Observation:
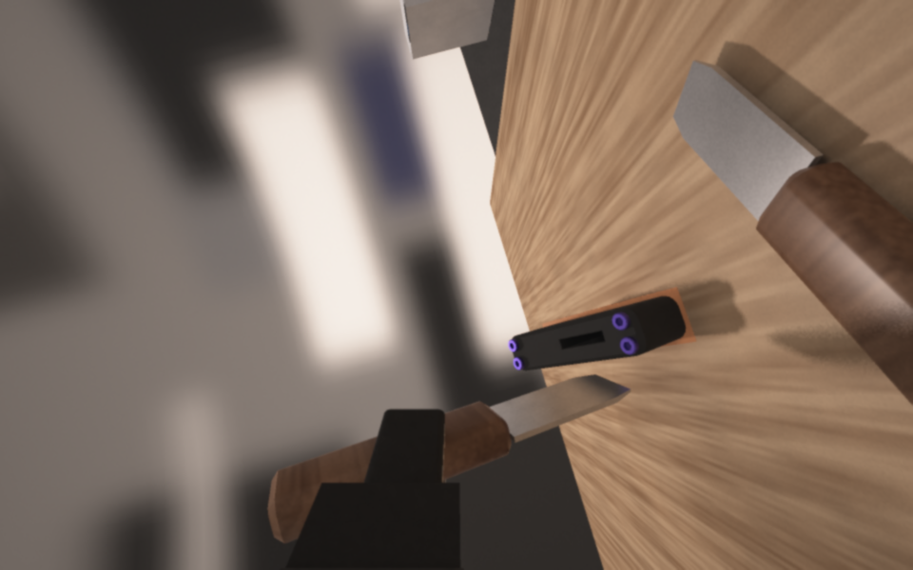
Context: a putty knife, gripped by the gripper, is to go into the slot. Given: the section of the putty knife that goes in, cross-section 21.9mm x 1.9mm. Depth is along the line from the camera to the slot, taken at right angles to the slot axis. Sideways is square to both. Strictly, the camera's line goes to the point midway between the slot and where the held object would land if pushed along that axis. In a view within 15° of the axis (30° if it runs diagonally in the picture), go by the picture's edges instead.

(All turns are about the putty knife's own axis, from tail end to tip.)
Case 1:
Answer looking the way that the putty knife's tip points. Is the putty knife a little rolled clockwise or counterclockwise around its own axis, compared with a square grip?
counterclockwise
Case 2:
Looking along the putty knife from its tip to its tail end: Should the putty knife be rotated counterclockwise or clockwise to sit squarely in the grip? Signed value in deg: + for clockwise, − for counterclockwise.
-11
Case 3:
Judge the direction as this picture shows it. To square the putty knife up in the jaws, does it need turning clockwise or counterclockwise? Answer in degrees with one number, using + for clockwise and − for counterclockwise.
+11
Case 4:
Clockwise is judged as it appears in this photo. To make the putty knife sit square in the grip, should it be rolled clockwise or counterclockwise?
clockwise
